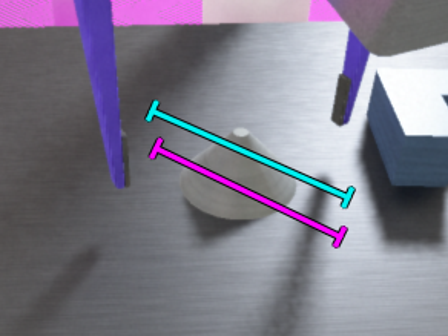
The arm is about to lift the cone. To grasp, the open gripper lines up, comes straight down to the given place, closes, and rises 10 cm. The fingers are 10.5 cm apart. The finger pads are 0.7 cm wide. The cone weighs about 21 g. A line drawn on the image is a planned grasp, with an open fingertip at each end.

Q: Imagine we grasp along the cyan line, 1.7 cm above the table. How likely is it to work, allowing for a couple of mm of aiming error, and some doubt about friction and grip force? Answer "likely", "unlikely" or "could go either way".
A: unlikely
